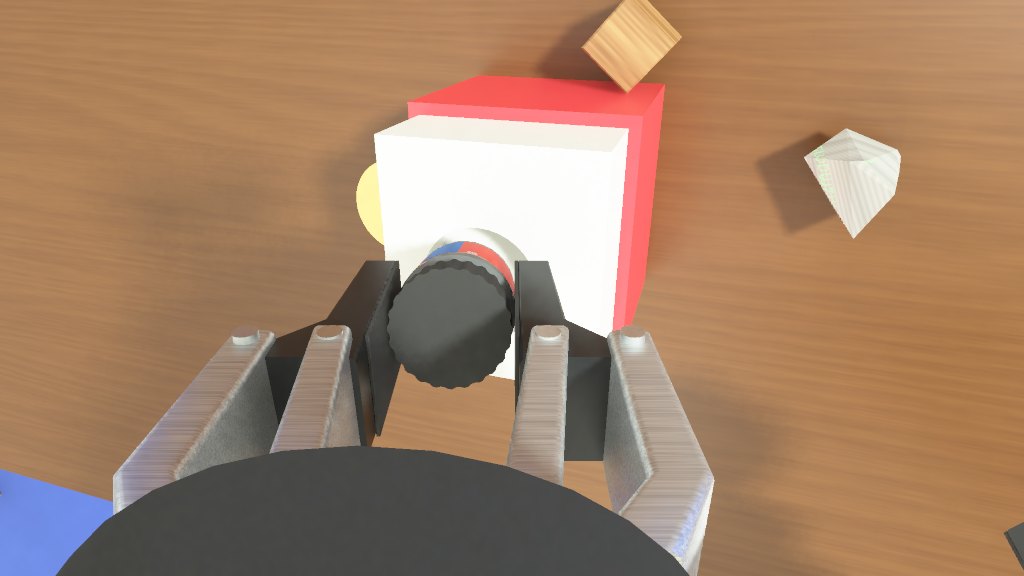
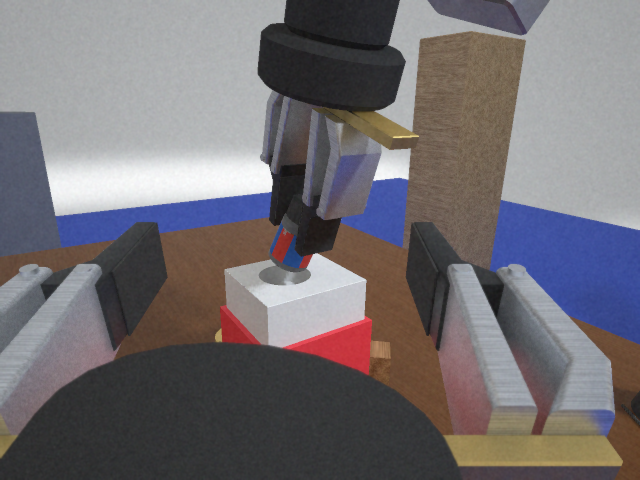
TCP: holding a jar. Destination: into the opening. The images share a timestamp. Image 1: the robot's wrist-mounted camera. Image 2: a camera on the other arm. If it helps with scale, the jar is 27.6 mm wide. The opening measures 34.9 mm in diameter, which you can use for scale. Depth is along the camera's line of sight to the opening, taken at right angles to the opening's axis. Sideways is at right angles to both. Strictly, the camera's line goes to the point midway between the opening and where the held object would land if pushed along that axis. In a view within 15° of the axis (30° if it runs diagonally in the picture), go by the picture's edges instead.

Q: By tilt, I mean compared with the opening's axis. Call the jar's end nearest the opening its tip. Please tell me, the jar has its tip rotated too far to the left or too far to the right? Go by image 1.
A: Too far to the left.

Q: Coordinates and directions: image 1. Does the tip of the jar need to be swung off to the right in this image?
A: Yes.

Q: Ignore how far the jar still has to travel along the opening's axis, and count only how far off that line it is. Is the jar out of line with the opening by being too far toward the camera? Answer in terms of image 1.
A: Yes

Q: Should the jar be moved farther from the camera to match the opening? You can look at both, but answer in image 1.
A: Yes

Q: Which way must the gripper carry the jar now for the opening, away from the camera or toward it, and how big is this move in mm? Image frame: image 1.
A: Away from the camera, 1.0 mm.

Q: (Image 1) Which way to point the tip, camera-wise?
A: Toward the camera.

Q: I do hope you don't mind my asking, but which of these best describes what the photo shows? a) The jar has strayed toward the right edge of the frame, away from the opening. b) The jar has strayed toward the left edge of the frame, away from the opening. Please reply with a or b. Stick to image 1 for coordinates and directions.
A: b
